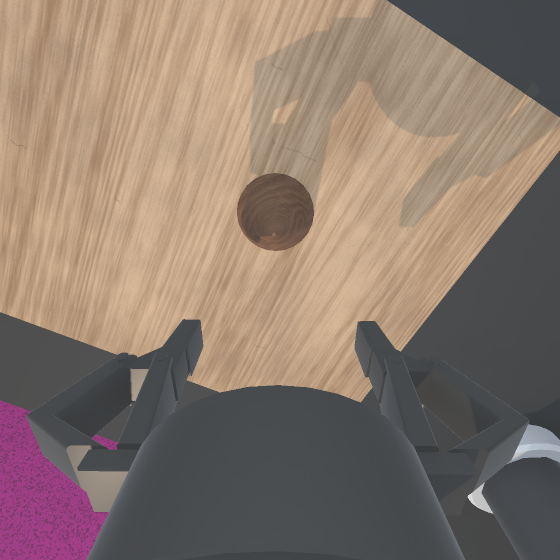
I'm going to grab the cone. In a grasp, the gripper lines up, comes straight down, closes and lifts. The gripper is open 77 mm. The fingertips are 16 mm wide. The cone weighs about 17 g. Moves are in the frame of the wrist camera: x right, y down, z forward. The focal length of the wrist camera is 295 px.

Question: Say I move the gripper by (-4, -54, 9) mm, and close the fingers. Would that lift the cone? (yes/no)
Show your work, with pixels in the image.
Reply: Open fingertips: (198, 227) and (343, 229)
Their height above the table: 23 mm
Way in: clear.
The fingers overlap it by 25 mm from their tips.
Width at the pads: 23 mm
Once gripped, the pads press on it about 25° from head-on.
Weight: about 17 g
Center of mass: (275, 218), 3 mm horizontally from the middle of where it's gripped
The pads can hold that.
Answer: yes

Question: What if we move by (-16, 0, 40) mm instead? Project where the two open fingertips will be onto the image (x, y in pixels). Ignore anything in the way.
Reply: (192, 321) and (313, 323)

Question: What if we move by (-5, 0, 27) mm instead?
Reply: (205, 325) and (334, 326)

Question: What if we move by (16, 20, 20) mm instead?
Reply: (239, 362) and (374, 363)

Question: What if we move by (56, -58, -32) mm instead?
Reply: (324, 199) and (520, 201)
